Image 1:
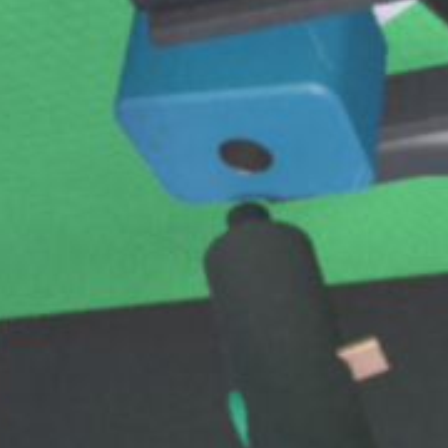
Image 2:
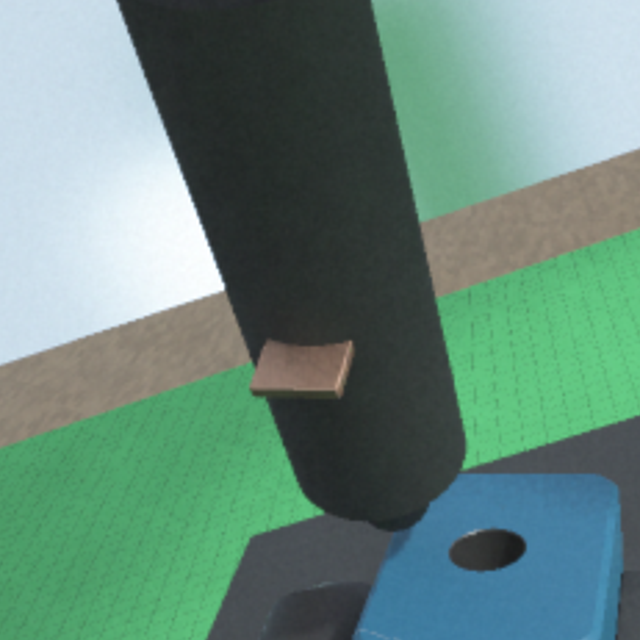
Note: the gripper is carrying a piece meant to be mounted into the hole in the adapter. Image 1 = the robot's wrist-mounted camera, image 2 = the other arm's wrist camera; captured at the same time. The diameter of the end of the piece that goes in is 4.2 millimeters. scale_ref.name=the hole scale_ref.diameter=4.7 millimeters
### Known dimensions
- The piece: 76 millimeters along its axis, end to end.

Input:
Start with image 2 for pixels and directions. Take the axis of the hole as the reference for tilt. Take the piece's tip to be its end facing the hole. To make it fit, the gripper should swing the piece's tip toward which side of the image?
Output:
Left

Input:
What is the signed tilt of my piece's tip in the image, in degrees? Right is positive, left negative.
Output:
4.3°

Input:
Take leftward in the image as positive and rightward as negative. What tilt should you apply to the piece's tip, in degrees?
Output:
4.3°

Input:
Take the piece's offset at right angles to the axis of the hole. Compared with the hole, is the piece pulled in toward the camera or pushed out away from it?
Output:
Pushed out

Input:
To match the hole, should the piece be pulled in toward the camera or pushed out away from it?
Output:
Pulled in

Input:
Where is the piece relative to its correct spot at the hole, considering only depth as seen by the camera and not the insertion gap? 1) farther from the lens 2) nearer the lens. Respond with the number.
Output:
1

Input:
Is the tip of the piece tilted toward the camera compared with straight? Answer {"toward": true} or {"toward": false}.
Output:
{"toward": false}

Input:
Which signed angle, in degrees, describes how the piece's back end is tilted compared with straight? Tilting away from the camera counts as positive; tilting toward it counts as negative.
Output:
-20.2°

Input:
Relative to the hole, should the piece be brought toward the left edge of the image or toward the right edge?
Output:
It should be brought toward the right edge.
